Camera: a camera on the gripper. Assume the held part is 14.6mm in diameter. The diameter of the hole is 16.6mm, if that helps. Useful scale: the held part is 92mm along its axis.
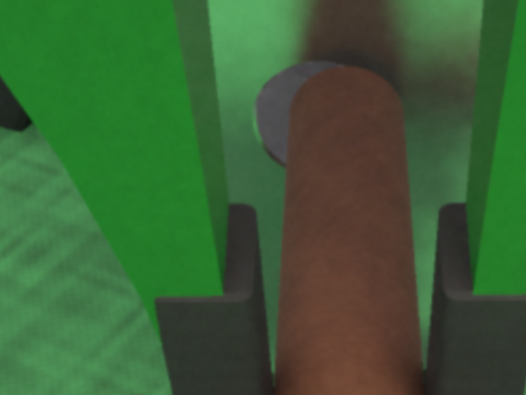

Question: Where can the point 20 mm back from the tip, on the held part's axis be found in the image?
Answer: (347, 208)
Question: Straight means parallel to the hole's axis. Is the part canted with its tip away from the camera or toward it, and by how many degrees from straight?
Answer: Tip away from the camera, 4.0°
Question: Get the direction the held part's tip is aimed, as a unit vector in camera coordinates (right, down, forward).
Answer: [-0.03, -0.69, 0.73]
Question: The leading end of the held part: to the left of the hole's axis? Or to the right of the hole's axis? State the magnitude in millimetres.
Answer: 3.4 mm right
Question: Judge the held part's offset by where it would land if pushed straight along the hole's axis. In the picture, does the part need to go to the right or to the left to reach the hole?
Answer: It needs to go to the left.
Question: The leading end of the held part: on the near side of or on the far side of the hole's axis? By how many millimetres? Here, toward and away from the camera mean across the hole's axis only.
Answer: 2.2 mm to the near side
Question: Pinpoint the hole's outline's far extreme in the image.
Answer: (318, 174)
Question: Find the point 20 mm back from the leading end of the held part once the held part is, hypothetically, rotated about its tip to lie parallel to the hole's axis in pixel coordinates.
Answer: (344, 217)
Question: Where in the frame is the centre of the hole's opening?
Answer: (320, 121)
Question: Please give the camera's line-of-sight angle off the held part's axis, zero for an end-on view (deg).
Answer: 29.5
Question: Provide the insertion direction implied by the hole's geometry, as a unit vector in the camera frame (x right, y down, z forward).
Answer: [-0.01, -0.74, 0.68]
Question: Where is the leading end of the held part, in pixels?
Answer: (346, 119)
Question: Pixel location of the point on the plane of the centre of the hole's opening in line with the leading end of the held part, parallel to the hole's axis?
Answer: (346, 108)
